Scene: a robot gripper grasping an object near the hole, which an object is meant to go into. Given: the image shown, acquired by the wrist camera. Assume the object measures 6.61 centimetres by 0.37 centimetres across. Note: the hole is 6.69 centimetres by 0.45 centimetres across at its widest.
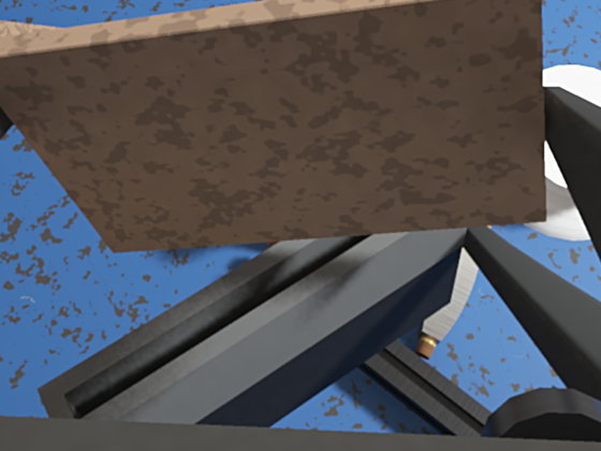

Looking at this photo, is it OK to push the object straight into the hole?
Not yet. Tilt the object's tail end 10° right and 5° towards the camera, pivoting on its leading end. Twist it 36° counterclockwise, as seen from its tail end. Shift the object 8.0 mm left and 4.2 mm towards the camera. Then guide it straight in.

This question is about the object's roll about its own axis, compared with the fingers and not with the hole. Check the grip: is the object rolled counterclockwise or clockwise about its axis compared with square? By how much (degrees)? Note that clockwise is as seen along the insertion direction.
0°
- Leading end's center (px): (318, 228)
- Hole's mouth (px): (271, 282)
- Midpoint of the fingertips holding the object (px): (275, 98)
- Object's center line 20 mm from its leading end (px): (286, 148)
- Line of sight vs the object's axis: 34°
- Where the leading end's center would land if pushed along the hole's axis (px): (319, 251)
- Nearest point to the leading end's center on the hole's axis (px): (267, 260)
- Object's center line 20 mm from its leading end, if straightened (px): (313, 153)
